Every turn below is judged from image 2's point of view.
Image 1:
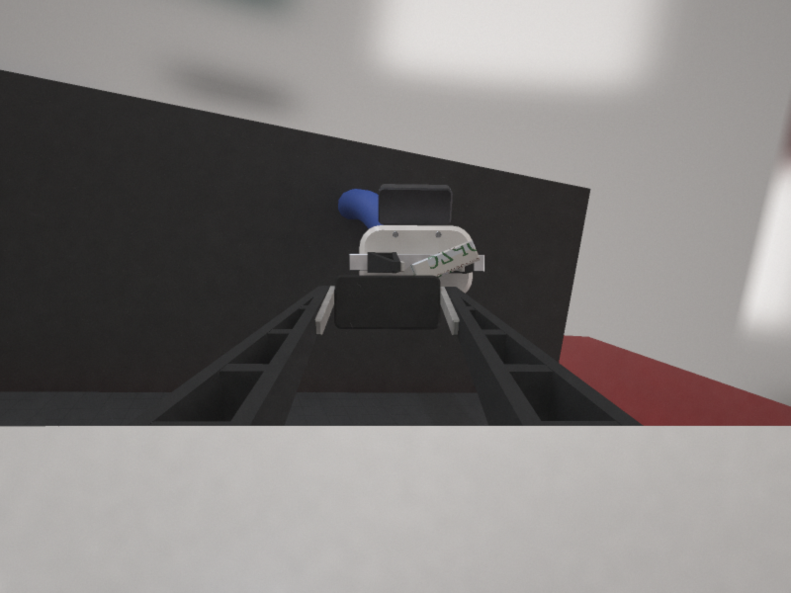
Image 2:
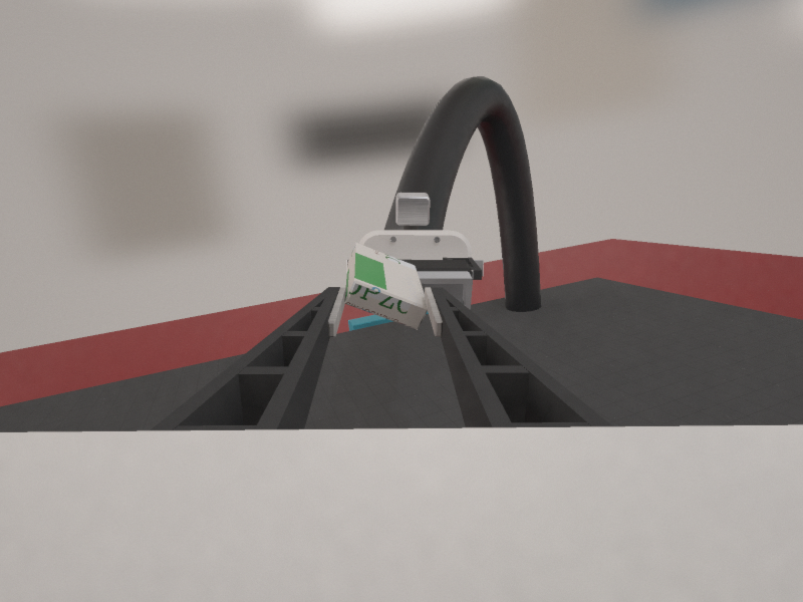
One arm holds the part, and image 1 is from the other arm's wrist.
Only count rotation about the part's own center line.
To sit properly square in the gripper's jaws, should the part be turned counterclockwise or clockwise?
Counterclockwise

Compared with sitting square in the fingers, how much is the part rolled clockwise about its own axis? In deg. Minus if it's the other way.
23
